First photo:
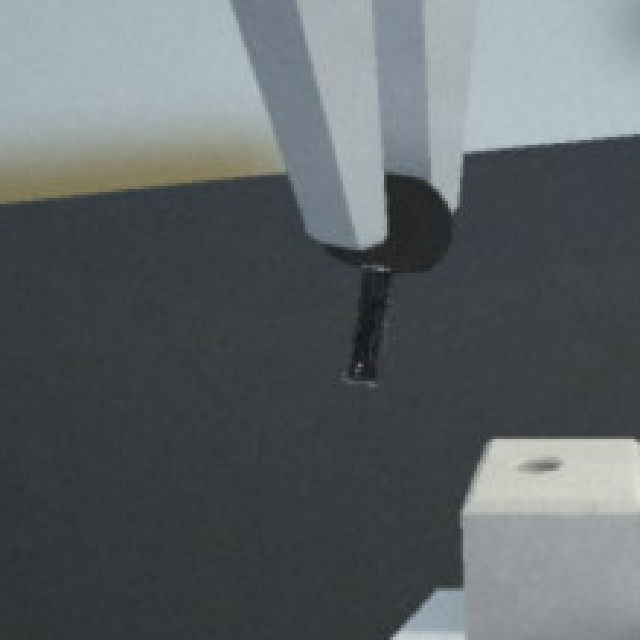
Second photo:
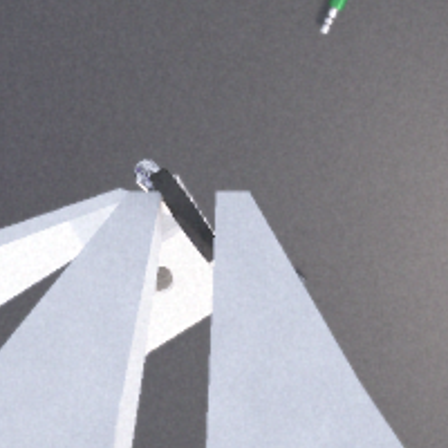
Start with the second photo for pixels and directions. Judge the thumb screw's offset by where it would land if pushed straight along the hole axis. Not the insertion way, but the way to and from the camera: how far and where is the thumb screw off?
27.0 mm too close to the camera
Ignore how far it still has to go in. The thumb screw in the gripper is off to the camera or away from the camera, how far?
To the camera, 27.0 mm.
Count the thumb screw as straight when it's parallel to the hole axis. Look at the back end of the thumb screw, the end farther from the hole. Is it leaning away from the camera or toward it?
Away
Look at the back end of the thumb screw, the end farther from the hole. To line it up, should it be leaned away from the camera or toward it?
Toward it
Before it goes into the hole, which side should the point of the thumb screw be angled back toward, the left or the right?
It should be angled back toward the right.
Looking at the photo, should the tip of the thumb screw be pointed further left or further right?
It should be pointed further right.
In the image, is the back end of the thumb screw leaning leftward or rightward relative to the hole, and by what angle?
Rightward, 16°
